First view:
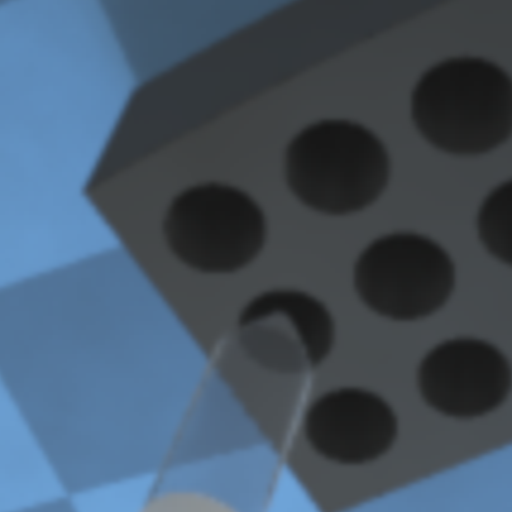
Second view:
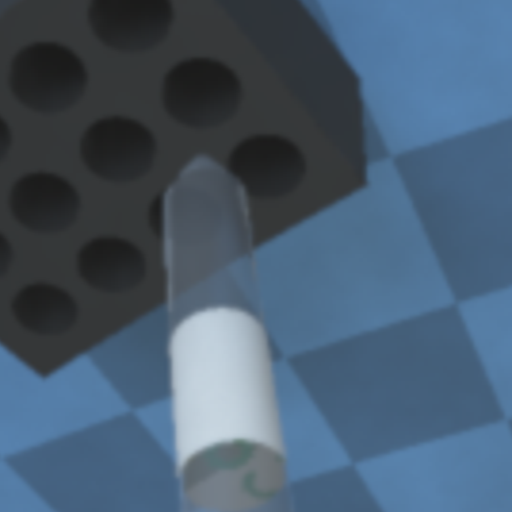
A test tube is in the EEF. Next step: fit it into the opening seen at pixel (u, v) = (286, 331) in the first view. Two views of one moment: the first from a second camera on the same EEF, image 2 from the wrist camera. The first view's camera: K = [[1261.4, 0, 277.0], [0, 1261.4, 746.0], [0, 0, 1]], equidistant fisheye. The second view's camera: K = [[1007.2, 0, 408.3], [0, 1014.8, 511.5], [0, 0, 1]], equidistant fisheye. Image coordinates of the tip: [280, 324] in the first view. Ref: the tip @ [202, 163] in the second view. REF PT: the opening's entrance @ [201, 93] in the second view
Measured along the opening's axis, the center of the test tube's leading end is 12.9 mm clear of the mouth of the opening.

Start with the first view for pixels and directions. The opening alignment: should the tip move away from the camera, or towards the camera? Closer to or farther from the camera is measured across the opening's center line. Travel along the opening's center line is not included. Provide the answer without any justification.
away
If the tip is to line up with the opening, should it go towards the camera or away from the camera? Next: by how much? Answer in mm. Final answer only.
away, 8.9 mm
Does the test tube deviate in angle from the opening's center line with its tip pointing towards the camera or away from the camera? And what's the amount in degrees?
towards, 1 degree
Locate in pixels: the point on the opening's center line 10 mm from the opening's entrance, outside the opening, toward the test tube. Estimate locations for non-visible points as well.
[282, 361]
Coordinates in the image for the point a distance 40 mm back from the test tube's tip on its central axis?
[221, 471]
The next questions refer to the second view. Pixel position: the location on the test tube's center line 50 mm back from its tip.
[216, 326]
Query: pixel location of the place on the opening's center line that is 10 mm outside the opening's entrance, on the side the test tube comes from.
[196, 118]
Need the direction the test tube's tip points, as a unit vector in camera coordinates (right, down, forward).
[-0.20, -0.78, 0.60]
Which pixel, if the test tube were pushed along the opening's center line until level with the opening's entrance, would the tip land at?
[207, 130]
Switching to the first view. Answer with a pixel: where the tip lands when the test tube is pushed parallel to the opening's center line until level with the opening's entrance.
[285, 286]
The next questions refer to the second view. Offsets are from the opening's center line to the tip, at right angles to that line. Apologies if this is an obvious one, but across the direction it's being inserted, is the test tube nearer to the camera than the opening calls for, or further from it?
further
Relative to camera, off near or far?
Far
